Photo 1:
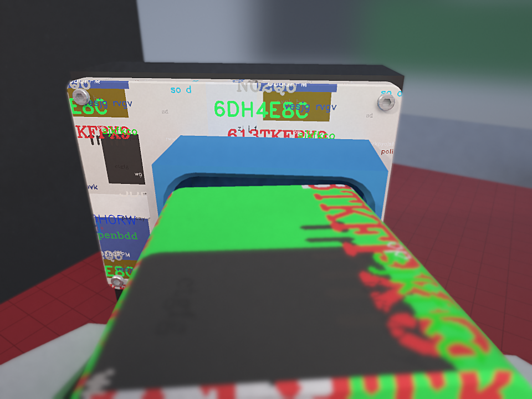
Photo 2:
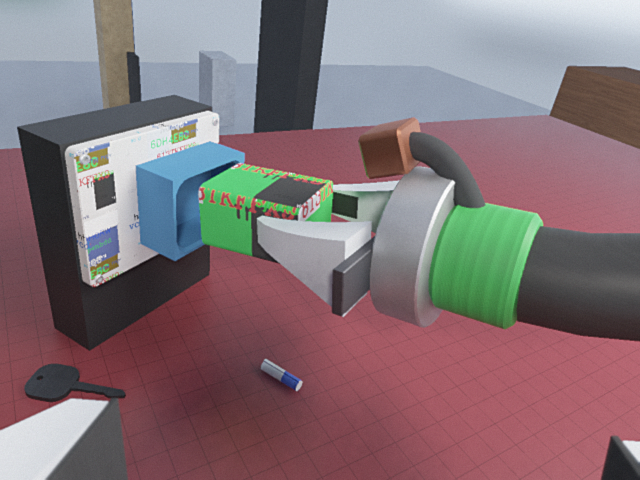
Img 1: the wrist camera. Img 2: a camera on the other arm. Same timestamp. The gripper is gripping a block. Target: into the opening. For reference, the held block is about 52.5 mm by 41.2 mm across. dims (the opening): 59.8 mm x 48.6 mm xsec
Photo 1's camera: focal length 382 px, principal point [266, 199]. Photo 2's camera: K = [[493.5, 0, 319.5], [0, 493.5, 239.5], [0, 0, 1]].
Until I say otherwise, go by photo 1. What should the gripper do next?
Swing the block's tail end 8 degrees to the left and 6 degrees further from the camera, pivoting on its leading end. Move the block 6 mm further from the camera. Then slide it straight in.
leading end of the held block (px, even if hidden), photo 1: [263, 253]
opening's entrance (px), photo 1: [267, 251]
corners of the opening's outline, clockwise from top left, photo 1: [166, 177], [372, 184], [354, 315], [181, 307]
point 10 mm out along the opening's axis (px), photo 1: [265, 270]
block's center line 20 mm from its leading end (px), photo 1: [269, 293]
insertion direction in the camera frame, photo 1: [0.07, -0.42, 0.90]
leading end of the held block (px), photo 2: [222, 202]
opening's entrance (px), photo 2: [211, 205]
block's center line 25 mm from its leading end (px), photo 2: [255, 209]
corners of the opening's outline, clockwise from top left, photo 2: [177, 185], [240, 160], [237, 221], [179, 253]
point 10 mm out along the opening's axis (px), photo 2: [222, 210]
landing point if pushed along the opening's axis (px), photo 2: [210, 197]
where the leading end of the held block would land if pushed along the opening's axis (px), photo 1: [265, 235]
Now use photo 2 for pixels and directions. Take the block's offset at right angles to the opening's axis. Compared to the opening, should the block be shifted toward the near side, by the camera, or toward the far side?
Toward the far side, 4 mm.
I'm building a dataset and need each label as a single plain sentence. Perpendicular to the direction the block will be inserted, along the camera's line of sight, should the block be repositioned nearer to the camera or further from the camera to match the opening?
It should be repositioned further from the camera.
